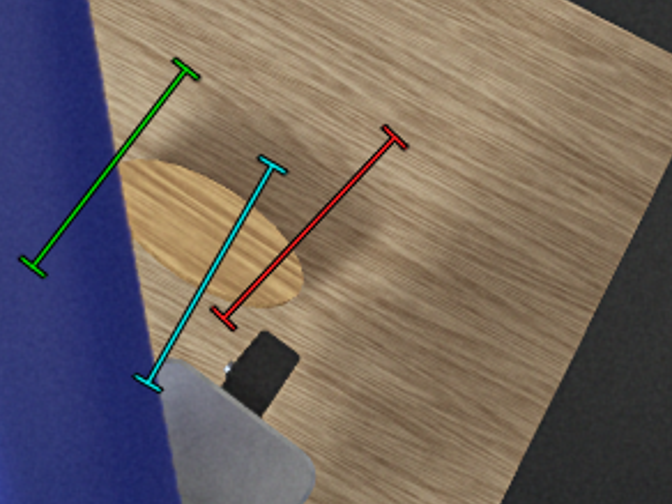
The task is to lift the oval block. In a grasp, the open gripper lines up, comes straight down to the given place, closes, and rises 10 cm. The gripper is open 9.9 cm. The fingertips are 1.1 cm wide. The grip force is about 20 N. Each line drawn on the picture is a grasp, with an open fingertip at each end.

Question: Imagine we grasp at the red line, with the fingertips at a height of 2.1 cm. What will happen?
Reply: It slips out as the fingers close.
